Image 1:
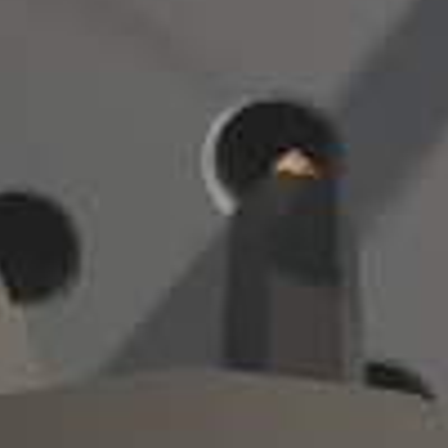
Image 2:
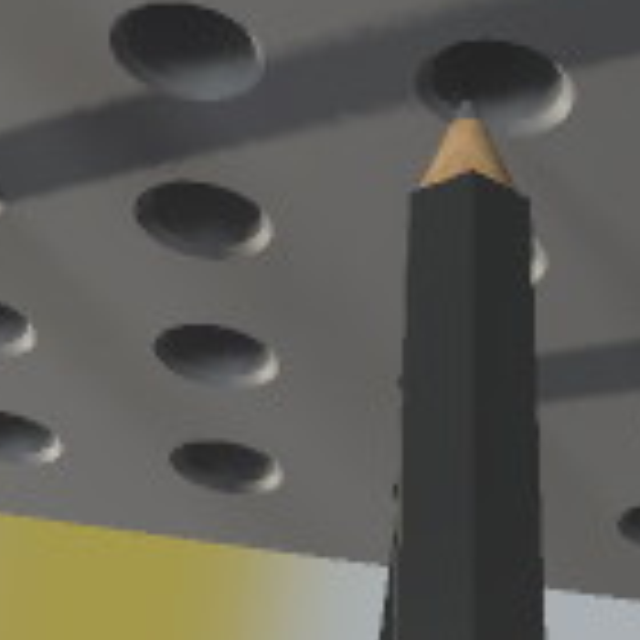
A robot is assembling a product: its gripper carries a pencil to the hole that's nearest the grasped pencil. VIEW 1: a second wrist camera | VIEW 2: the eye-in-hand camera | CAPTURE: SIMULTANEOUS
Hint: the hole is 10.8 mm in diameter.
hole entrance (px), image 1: (273, 161)
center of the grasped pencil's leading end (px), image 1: (293, 155)
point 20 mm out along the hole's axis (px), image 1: (271, 194)
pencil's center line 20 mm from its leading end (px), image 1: (293, 256)
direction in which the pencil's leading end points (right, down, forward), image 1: [0.07, -0.33, 0.94]
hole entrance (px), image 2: (494, 89)
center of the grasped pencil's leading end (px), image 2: (467, 105)
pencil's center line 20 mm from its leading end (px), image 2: (467, 278)
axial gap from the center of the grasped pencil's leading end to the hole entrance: 1.8 mm
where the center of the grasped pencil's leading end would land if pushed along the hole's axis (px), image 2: (470, 88)
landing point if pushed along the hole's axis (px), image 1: (293, 152)
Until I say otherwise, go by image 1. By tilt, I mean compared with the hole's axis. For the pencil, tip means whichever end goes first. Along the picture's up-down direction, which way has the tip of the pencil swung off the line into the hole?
Upward
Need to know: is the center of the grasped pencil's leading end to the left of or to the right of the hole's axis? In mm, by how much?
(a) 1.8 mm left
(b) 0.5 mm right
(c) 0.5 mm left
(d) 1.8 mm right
d
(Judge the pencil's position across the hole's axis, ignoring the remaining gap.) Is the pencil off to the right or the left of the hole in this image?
The right
